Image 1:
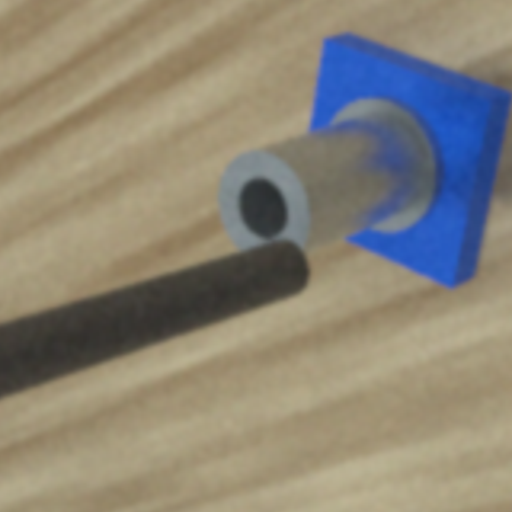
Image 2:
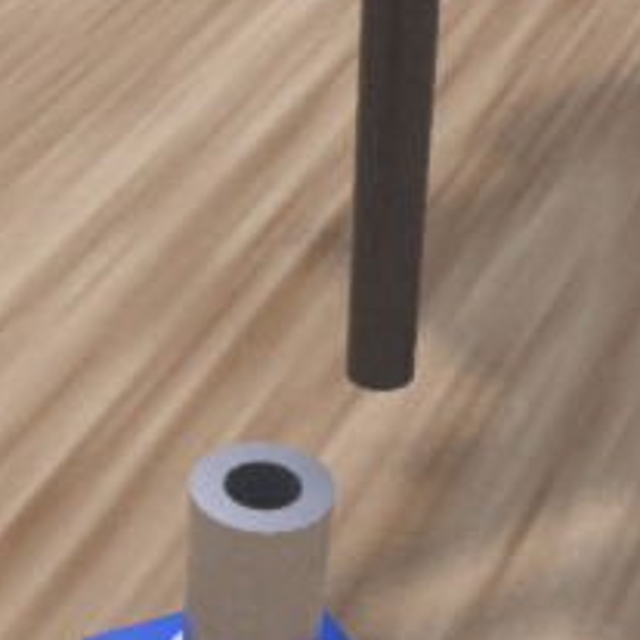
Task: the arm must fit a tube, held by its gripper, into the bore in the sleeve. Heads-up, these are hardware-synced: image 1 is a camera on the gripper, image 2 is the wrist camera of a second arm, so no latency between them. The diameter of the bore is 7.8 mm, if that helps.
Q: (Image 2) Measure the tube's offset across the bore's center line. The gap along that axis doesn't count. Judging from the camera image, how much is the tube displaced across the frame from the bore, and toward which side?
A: 10.2 mm toward the right
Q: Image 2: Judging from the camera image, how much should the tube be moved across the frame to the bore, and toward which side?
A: 10.2 mm toward the left
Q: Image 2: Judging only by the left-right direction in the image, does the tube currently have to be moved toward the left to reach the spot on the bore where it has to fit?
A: Yes
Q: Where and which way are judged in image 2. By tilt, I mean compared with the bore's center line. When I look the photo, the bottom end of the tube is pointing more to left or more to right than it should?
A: right
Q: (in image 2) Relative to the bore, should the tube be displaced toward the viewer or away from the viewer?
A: Toward the viewer
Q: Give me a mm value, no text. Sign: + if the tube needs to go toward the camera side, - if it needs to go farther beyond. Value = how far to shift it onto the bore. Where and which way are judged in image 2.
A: 6.2
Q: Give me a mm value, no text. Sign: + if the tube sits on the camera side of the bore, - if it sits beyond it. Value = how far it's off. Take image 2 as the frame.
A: -6.2
